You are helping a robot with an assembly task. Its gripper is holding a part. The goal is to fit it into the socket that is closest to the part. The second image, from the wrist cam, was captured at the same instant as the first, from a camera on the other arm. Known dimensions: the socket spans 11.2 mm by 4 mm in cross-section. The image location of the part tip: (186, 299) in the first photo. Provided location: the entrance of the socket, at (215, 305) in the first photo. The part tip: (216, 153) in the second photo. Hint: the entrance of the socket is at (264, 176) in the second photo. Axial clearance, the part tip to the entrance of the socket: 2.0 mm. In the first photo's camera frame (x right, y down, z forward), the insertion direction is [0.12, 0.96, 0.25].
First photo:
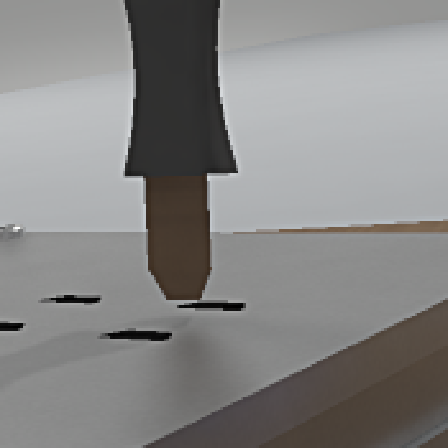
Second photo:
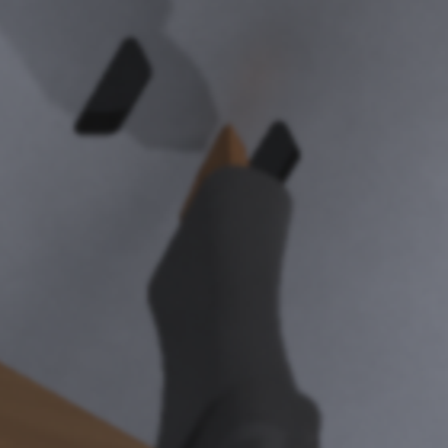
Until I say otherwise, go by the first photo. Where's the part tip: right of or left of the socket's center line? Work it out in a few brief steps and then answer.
Tip at (186, 299), socket at (215, 305)
Gap along the axis ≈ 2.0 mm
Pushed straight in, it lands at (188, 314)
Its miss has a component of 27.9 px left
Scale that way ≈ 7.57 px/mm
Offset = 27.9 / 7.57 = 3.7 mm
So: Left
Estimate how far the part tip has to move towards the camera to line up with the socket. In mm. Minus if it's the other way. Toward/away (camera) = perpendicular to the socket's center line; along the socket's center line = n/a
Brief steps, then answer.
The first photo: tip at (186, 299), socket at (215, 305)
The second photo: tip at (216, 153), socket at (264, 176)
Let g be the gap along the axis, d the offset away from the first photo's camera, and s the offset to the right in the first photo
s ≈ -3.7 mm
In the first photo it looks 1.2 mm out along the axis: 0.98 g + 0.21 d = 1.2
In the second photo it looks -4.5 mm across the axis (right is positive): 0.94 d + 0.33 s = -4.5
Solving: g = 2.0 mm, d = -3.5 mm
So: -3.5
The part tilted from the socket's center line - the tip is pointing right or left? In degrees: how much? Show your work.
Tip at (186, 299)
30 mm back along its center line: (175, 66)
If it were straight, that would be at (155, 68)
The difference has a component of 19.6 px right
At about 7.93 px/mm, that's 19.6 / 7.93 = 2.5 mm
Its rear end leans asin(2.5 / 30) = 5° that way, so its tip points left
So: Left, 5°
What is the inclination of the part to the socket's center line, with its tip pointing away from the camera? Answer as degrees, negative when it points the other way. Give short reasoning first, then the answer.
If it were straight, the part would be seen about 78° from end-on
It's seen about 84° from end-on
Its rear end leans 84 - 78 = 6° farther from the camera, so its tip points closer to the camera
So: -6
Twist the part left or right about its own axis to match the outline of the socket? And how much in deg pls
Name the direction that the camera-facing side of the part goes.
Left, 3°
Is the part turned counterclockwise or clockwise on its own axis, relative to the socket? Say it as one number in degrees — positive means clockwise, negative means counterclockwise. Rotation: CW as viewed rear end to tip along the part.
-3
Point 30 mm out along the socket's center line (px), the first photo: (186, 79)
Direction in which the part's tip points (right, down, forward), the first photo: [0.04, 0.99, 0.15]
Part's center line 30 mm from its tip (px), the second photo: (221, 355)
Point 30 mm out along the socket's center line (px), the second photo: (233, 356)
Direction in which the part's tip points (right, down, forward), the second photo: [0.01, -0.30, 0.95]
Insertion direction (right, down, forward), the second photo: [0.12, -0.24, 0.96]
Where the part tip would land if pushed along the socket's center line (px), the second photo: (219, 144)
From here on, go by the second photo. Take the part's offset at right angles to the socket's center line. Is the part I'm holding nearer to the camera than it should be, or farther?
It's nearer than it should be.
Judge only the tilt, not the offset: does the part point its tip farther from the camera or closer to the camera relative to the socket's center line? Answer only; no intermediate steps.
Closer
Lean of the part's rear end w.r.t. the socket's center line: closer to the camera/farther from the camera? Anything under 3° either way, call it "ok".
ok
